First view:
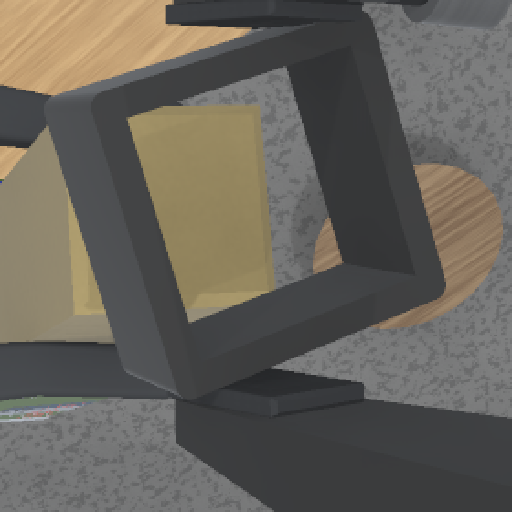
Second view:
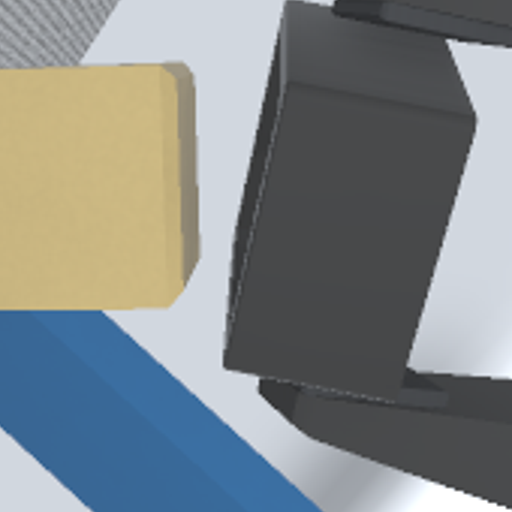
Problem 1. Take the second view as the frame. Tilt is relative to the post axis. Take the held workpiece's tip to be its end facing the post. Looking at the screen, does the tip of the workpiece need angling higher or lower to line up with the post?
Lower
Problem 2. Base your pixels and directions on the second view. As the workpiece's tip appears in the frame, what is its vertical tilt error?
Tip tilted up
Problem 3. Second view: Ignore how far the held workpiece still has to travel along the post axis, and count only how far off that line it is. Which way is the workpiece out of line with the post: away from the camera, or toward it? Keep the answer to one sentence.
It is out of line away from the camera.
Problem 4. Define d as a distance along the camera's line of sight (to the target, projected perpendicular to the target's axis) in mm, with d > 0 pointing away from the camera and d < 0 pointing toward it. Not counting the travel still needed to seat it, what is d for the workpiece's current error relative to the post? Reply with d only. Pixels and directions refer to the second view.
2.7
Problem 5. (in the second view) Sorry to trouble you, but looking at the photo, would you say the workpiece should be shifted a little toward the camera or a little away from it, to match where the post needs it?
toward
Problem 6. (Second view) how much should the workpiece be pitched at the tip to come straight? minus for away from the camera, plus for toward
-5.7°
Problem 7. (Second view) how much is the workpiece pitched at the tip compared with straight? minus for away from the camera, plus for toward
+5.7°
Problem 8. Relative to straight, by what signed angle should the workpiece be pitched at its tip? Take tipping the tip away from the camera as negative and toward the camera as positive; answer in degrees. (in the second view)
-5.7°
